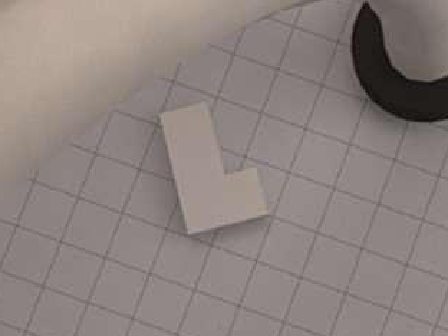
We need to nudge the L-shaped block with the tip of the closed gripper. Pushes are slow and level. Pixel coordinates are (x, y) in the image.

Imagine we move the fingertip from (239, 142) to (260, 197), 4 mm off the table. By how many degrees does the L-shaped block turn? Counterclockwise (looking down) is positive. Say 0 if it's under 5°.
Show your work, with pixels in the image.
In the image, it goes mostly down.
The center of mass is at (208, 174).
The push's line passes right of the center of mass.
Pushing down, right of the center of mass, turns it clockwise.
Answer: -31
